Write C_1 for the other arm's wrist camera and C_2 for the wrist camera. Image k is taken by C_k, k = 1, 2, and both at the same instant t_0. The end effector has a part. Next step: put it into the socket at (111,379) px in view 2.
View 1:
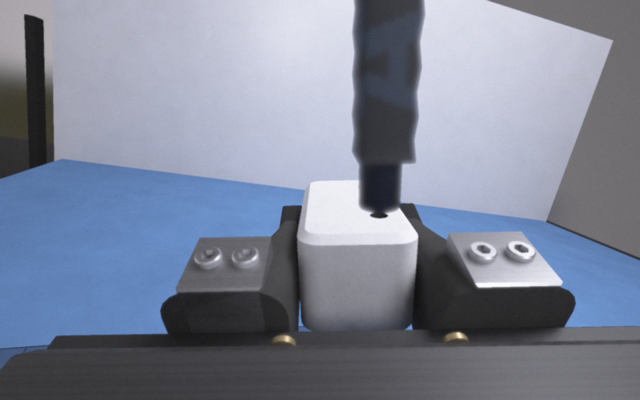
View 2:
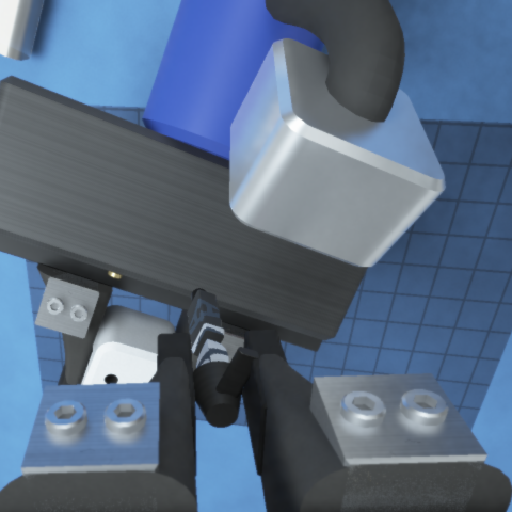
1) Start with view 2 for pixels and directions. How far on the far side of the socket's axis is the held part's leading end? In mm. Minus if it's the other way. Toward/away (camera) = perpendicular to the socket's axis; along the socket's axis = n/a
-45.3

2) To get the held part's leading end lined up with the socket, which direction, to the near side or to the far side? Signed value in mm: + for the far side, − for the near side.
45.3

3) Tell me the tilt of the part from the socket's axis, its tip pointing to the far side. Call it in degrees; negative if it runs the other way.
0
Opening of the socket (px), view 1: [378, 215]
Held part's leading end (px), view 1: [379, 206]
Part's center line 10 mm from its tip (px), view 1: [381, 113]
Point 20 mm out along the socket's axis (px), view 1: [381, 142]
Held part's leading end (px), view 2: [199, 294]
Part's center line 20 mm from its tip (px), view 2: [206, 335]
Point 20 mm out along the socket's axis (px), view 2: [108, 418]
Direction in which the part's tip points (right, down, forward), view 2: [-0.03, -0.54, 0.84]
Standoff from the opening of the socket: 20.1 mm
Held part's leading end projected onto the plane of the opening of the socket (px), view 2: [193, 262]
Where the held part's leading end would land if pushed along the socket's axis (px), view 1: [374, 355]
